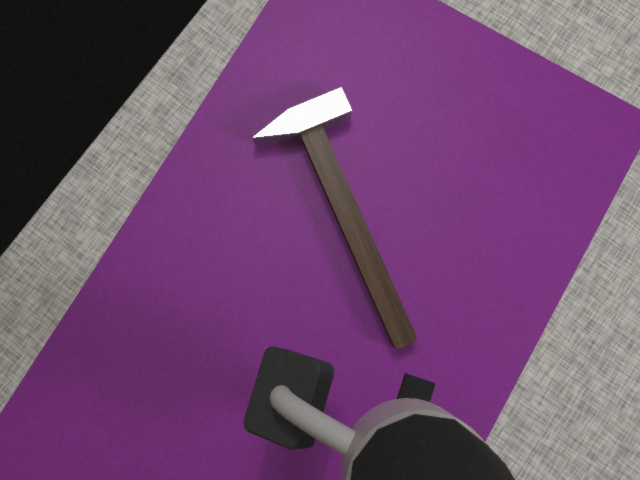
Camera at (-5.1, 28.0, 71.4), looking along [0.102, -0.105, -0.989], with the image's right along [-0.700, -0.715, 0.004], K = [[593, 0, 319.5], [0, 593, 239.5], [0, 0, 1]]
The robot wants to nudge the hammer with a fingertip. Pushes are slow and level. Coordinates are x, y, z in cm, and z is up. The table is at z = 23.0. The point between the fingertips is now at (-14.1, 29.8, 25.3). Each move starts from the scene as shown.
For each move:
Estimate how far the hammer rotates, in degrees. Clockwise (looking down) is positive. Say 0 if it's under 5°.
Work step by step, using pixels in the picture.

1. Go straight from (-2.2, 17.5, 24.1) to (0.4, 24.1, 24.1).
Center of mass: (315, 133)
Path: (385, 210) to (305, 244)
Looking along the push, its line passes 8.2 cm left of the center of mass.
Pushing on the left turns it clockwise.
Answer: 31

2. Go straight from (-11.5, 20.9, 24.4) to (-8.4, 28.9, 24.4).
Center of mass: (315, 133)
Path: (439, 323) to (339, 367)
Looking along the push, its line passes 18.2 cm left of the center of mass.
Pushing on the left turns it clockwise.
Answer: 19

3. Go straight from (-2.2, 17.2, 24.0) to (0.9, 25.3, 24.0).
Center of mass: (315, 133)
Path: (388, 208) to (289, 250)
Looking along the push, its line passes 8.1 cm left of the center of mass.
Pushing on the left turns it clockwise.
Answer: 38

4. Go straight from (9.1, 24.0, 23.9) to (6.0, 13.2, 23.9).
Center of mass: (315, 133)
Path: (231, 168) to (351, 107)
Looking along the push, its line passes 0.7 cm left of the center of mass.
Pushing on the left turns it clockwise.
Answer: 29

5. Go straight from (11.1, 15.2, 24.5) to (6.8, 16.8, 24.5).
Center of mass: (315, 133)
Path: (292, 78) to (314, 127)
Looking along the push, its line passes 0.1 cm left of the center of mass.
That leaves almost no lever to turn it.
Answer: 0

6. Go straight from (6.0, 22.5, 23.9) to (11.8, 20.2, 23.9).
Center of mass: (315, 133)
Path: (271, 182) to (242, 115)
Looking along the push, its line passes 4.9 cm left of the center of mass.
Pushing on the left turns it clockwise.
Answer: 26
